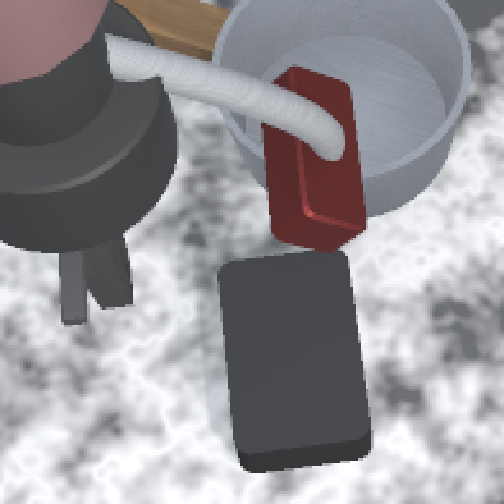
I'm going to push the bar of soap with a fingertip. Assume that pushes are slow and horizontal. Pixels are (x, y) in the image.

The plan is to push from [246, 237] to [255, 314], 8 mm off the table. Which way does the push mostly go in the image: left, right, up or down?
down

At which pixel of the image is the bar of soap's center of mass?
[294, 359]

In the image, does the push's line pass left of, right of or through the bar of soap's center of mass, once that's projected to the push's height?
Left of it

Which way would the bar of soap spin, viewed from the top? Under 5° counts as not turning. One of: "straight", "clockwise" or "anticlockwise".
anticlockwise
